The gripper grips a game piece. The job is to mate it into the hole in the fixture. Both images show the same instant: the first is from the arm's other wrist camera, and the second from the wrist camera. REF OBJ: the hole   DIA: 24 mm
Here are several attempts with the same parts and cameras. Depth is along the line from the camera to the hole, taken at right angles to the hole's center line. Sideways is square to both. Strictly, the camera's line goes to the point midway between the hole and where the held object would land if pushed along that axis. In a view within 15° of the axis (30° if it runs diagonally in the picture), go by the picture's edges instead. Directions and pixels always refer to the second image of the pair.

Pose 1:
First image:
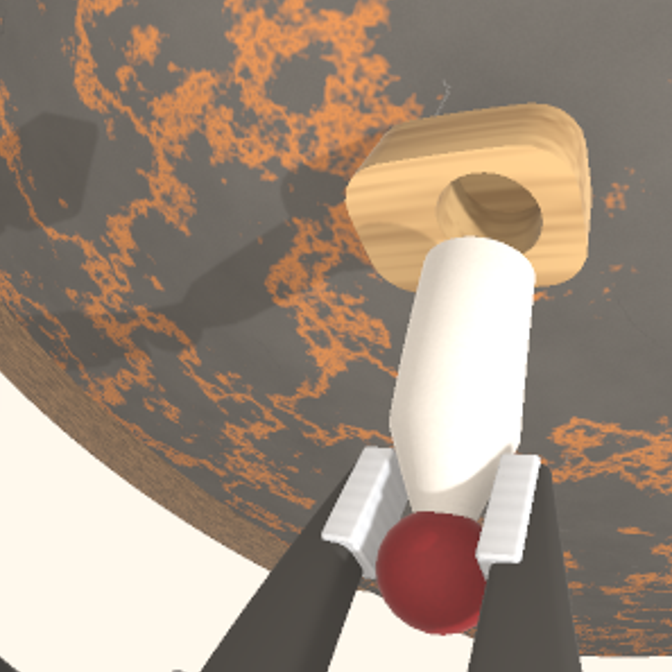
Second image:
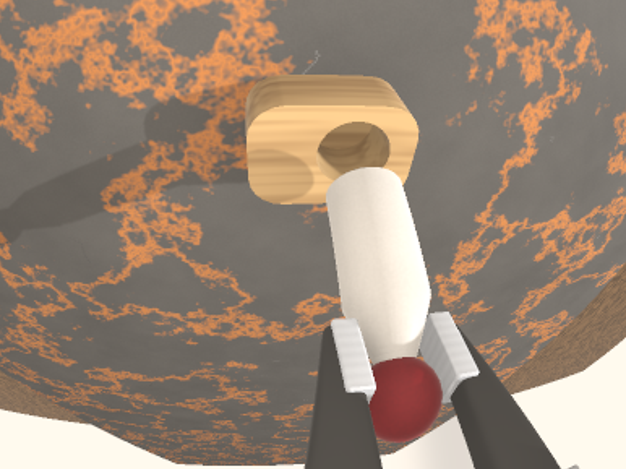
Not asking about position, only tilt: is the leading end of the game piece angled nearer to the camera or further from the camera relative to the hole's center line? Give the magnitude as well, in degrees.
Nearer, 10°

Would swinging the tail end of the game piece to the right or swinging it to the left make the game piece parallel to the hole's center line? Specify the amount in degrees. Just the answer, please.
Right, 4°

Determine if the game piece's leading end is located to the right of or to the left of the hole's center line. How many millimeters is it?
Left, 1.0 mm

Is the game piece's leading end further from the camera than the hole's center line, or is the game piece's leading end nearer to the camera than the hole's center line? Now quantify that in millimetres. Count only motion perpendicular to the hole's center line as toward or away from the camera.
Further, 2.9 mm
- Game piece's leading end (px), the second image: (363, 191)
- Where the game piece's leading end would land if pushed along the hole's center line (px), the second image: (353, 162)

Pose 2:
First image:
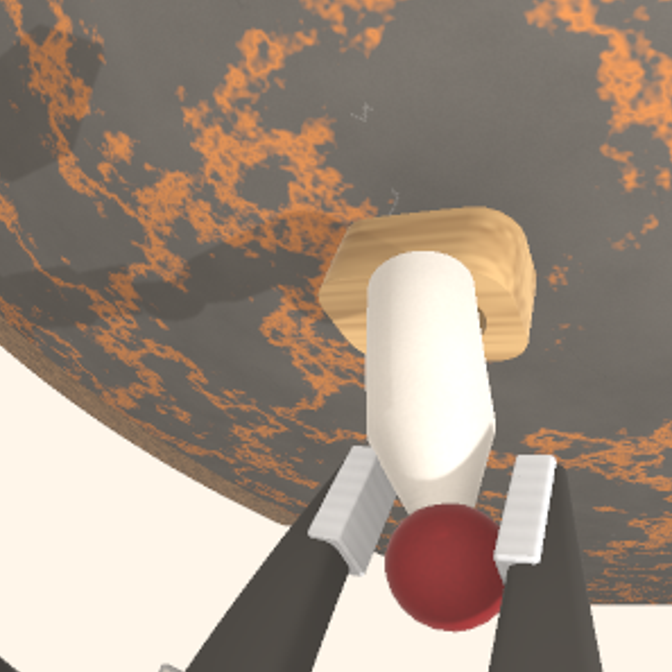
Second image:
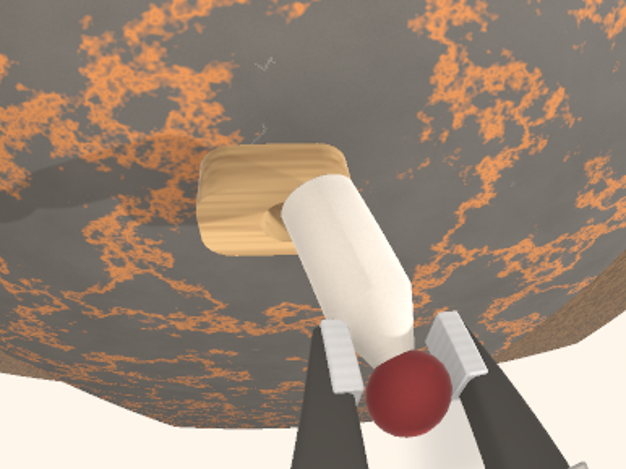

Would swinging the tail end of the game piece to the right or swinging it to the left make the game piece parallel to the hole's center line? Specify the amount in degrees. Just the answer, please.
Left, 16°

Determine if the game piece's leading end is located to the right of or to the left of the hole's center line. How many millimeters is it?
Right, 7.9 mm

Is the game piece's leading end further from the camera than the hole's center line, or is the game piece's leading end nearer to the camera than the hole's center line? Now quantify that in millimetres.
Nearer, 19.6 mm
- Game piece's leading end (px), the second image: (317, 201)
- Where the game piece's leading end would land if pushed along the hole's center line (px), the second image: (314, 181)

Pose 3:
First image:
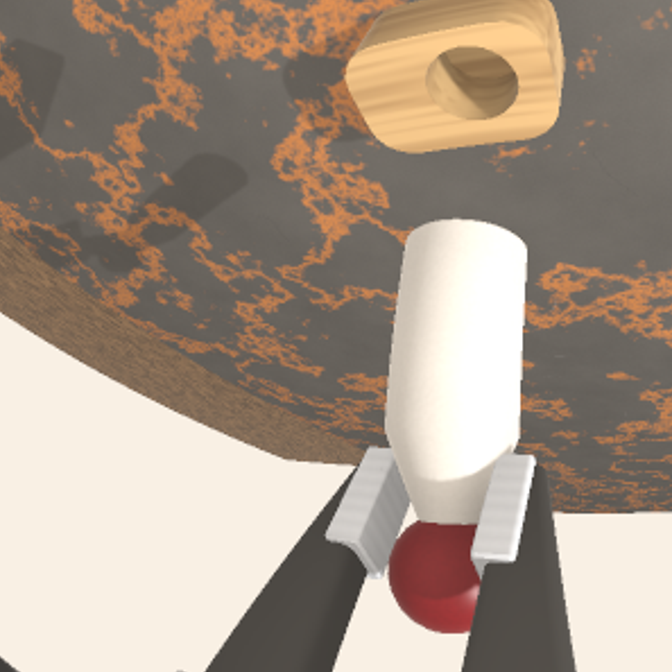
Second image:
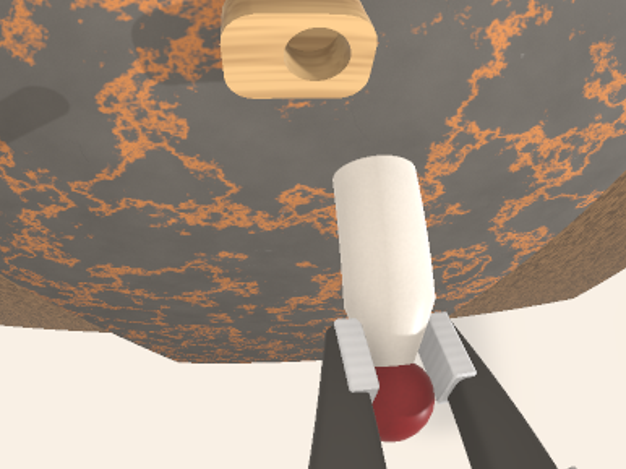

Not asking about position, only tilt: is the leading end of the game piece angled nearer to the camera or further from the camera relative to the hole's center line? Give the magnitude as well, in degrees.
Nearer, 9°

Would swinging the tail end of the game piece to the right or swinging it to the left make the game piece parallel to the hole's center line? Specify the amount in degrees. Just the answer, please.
Right, 3°

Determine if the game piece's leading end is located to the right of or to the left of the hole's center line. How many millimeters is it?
Right, 7.9 mm
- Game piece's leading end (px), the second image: (374, 174)
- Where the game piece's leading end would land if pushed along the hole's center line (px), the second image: (341, 57)
